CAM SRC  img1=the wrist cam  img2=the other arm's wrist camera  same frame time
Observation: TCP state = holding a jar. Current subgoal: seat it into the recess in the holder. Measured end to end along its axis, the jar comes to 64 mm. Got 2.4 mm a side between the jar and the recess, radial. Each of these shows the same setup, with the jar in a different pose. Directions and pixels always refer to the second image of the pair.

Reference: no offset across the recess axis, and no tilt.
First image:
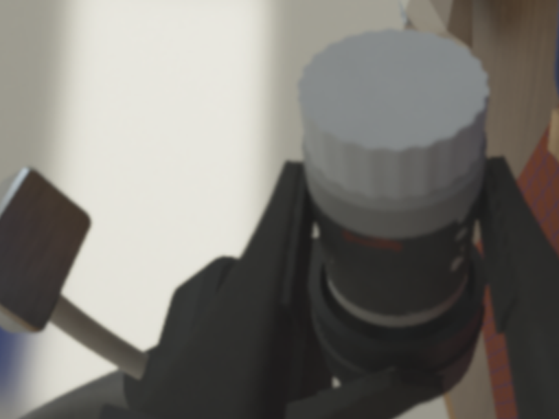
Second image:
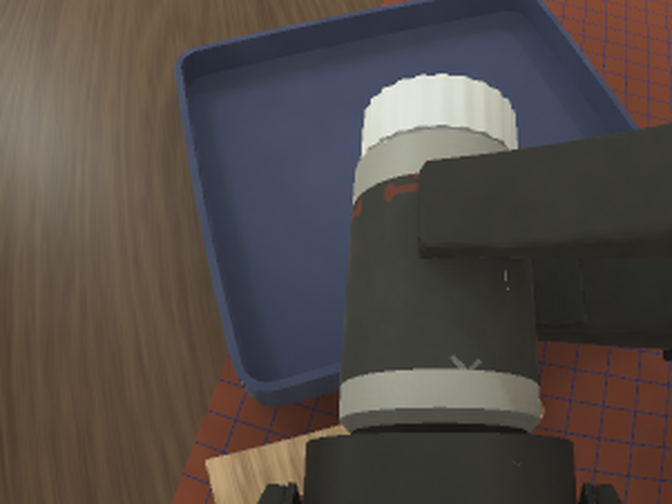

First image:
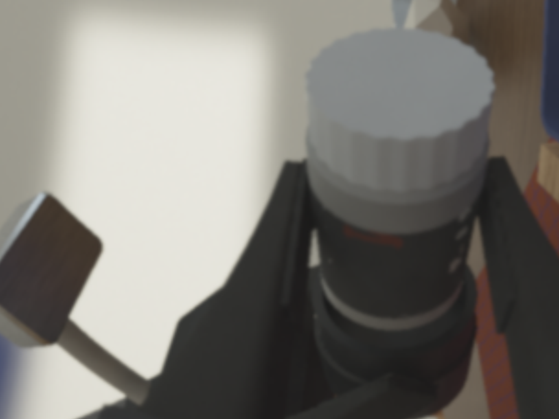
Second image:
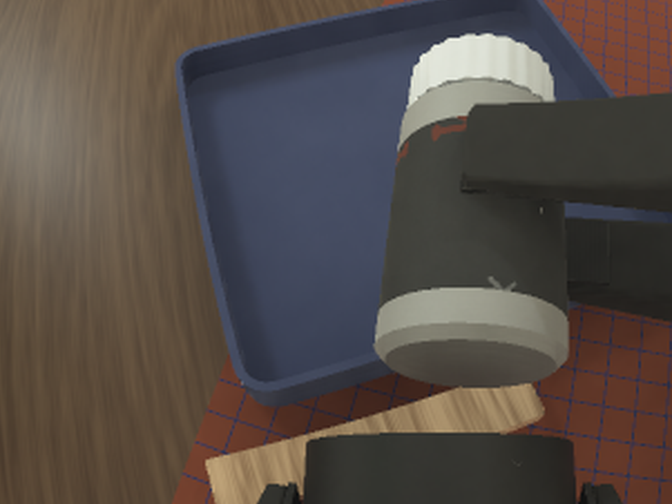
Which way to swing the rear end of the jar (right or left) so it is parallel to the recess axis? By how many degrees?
left, 4°
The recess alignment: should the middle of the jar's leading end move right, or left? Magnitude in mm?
left, 5.3 mm

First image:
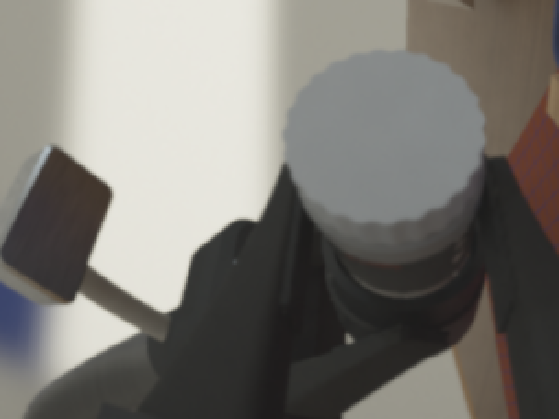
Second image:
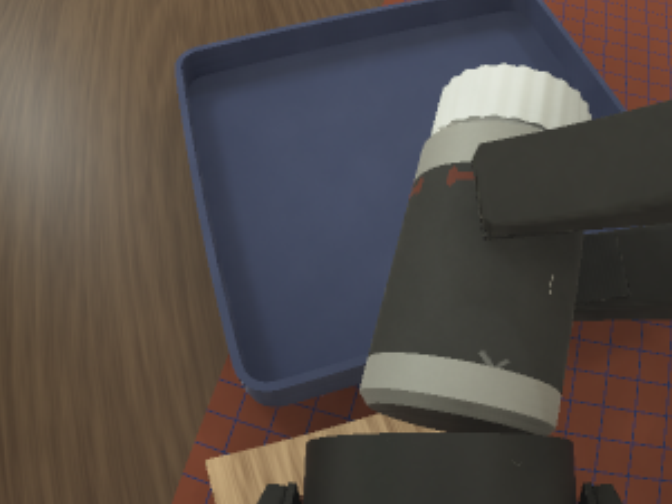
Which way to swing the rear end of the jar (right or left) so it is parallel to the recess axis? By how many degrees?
left, 12°
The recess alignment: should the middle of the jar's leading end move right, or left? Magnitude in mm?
left, 2.4 mm
